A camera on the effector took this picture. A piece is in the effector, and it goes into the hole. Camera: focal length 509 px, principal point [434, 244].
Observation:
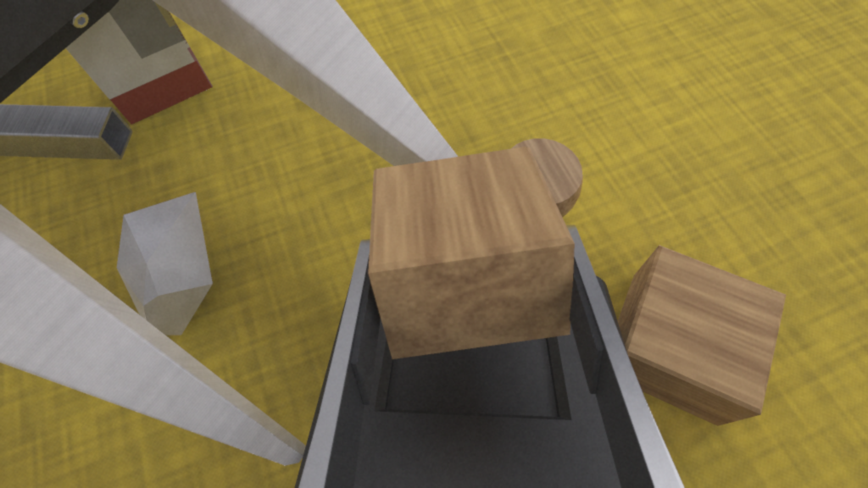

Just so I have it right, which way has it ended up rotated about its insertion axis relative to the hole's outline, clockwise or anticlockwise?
Anticlockwise
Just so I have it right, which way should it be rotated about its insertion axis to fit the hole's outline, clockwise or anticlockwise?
Clockwise
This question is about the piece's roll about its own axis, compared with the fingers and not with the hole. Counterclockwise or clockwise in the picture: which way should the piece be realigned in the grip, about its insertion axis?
clockwise
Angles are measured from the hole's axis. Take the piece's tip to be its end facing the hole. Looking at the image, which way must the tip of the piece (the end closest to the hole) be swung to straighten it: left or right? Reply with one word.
left
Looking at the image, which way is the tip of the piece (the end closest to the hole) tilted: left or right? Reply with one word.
right
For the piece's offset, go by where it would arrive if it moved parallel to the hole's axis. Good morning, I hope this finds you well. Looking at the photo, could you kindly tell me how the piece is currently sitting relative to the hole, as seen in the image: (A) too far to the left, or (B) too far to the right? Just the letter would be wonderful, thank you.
A
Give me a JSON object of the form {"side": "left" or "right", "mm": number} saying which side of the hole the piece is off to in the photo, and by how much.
{"side": "left", "mm": 1.1}
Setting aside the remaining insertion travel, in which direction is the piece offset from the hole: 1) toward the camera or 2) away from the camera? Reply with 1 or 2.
2
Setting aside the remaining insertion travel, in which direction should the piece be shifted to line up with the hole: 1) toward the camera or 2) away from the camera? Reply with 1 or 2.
1
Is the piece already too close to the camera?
No
